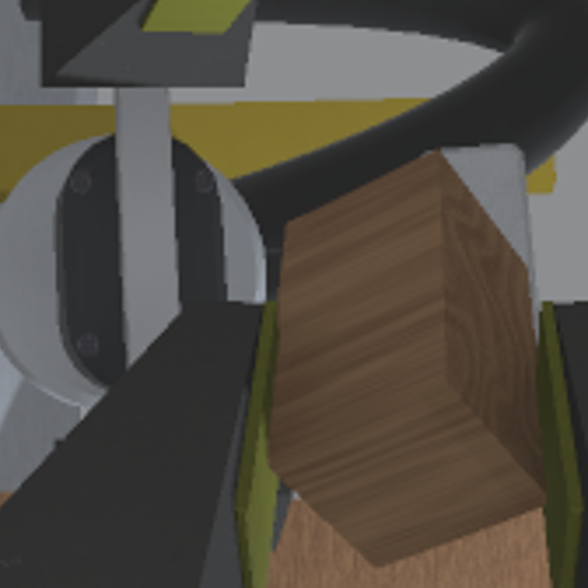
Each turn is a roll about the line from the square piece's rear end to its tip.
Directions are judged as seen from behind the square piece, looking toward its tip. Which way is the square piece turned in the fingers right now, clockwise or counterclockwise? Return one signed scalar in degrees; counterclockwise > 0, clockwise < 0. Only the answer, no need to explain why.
32
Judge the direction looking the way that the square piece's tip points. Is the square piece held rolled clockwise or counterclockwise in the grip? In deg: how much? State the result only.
32° counterclockwise
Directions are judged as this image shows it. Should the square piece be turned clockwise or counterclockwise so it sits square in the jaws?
Clockwise
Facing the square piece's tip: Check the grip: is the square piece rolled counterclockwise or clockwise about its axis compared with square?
Clockwise
